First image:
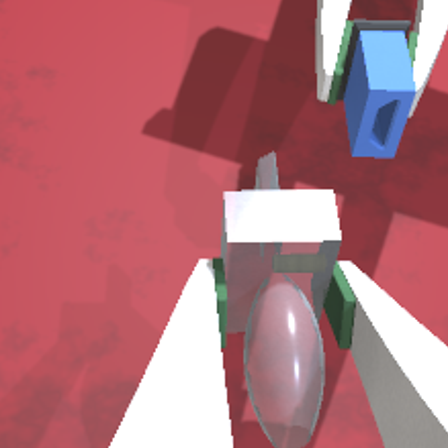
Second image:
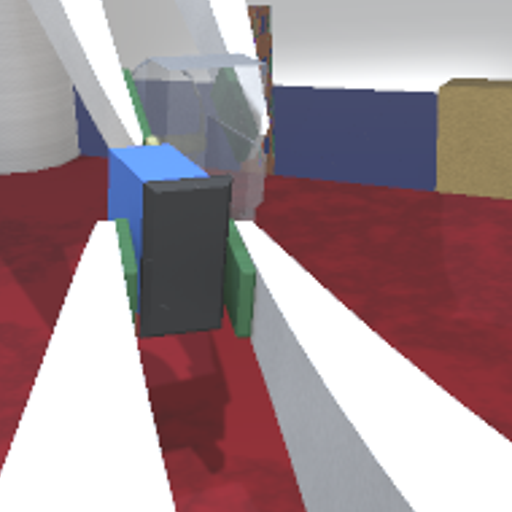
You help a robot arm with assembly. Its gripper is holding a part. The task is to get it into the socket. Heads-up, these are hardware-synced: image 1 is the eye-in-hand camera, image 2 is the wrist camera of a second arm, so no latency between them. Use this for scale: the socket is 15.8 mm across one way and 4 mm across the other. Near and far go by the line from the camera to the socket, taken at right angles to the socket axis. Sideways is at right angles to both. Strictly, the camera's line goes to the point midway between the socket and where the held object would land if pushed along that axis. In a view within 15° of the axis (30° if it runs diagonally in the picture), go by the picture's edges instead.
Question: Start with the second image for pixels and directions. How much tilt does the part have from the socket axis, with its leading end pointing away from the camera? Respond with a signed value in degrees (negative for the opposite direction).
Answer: 1
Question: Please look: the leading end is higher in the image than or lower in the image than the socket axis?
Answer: Higher
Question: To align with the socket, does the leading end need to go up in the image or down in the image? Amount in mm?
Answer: Down, 18 mm
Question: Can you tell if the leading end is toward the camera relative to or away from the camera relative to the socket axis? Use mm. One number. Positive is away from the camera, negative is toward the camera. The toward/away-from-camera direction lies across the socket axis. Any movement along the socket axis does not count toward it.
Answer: 23
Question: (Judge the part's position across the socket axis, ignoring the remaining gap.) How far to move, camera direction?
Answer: 23 mm toward the camera.
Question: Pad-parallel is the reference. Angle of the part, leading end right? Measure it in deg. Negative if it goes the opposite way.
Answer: 2
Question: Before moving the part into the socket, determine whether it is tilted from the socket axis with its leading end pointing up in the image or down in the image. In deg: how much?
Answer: Up, 1°
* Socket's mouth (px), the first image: x=382, y=125
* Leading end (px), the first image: x=264, y=173
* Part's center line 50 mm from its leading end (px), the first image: x=283, y=365
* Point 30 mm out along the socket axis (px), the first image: x=400, y=223
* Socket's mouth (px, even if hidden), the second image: x=137, y=209
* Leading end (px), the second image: x=256, y=178
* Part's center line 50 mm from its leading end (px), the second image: x=160, y=114
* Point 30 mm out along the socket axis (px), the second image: x=89, y=158
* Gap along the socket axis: 15 mm
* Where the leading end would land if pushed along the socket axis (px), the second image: x=290, y=203
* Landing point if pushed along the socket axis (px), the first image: x=261, y=128
